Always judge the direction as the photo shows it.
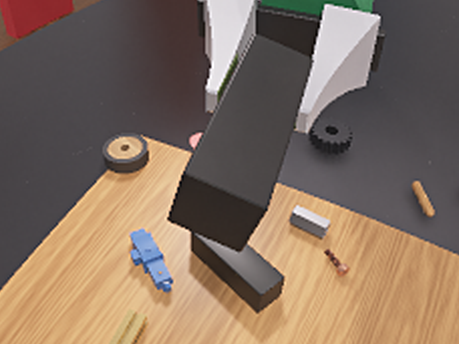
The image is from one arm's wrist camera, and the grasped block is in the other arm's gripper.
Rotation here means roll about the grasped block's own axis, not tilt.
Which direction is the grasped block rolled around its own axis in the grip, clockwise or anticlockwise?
Clockwise
